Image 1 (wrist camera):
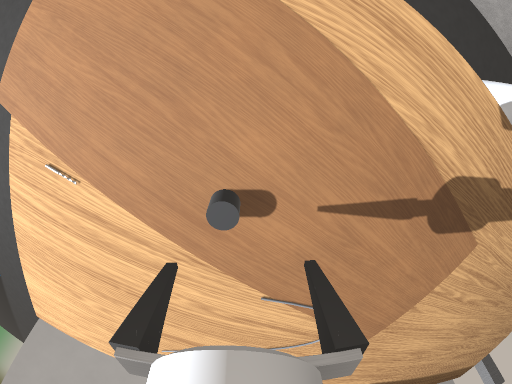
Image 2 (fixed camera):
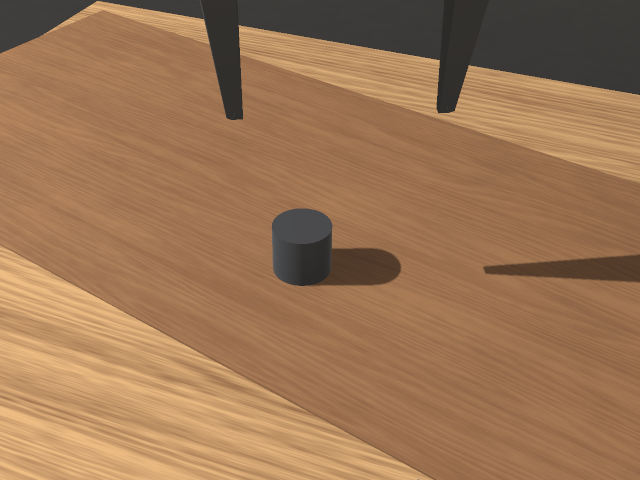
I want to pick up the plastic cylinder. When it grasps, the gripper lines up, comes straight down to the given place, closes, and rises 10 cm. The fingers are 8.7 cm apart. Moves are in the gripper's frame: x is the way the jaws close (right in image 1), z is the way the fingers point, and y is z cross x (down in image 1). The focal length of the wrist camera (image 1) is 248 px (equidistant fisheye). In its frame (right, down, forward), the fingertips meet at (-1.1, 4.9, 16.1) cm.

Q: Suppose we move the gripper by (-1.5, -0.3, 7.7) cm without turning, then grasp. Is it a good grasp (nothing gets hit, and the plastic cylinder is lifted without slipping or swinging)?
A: Yes.

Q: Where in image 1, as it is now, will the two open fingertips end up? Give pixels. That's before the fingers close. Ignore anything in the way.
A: (181, 209) and (273, 207)
